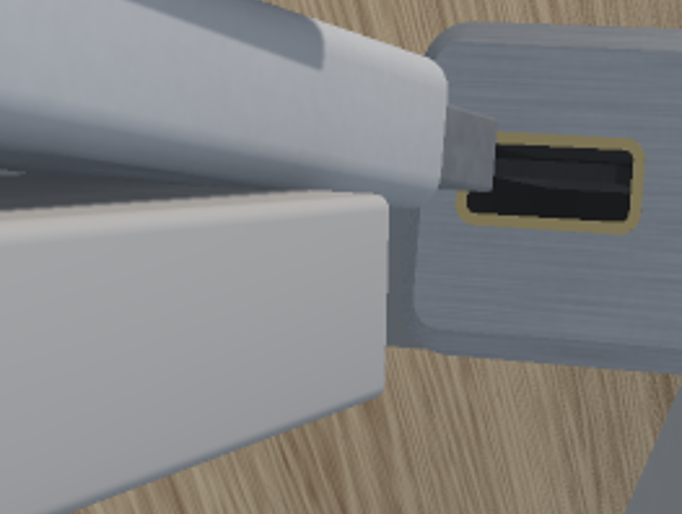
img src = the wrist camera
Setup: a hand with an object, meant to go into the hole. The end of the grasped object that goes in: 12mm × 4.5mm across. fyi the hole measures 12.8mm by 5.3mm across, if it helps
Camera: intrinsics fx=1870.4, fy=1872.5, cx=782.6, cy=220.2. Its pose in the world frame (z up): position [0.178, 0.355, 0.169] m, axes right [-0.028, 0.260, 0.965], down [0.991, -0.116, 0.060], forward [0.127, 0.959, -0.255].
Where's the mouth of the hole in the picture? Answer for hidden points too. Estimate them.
[549, 182]

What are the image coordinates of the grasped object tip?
[405, 150]

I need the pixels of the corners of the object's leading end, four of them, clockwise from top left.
[320, 109], [499, 118], [493, 192], [314, 181]

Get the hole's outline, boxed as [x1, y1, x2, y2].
[465, 141, 634, 223]

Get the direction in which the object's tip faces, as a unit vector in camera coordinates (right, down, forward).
[0.25, 0.07, 0.97]

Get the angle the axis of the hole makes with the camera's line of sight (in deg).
22.2°

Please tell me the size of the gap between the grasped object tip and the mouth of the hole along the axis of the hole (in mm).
23.5 mm

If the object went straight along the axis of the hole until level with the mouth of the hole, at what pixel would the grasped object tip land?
[548, 182]

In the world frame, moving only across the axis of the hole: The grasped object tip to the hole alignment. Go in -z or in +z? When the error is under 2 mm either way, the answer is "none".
none

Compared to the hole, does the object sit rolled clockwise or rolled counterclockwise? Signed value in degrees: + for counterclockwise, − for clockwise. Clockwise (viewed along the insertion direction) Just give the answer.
0.0

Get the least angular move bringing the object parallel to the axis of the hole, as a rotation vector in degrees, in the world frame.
[0, 0, 0]

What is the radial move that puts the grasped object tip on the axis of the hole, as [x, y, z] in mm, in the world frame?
[0.0, 0.0, 0.1]

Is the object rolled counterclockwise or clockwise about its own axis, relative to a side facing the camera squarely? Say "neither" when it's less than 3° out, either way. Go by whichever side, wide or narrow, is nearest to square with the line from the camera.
counterclockwise
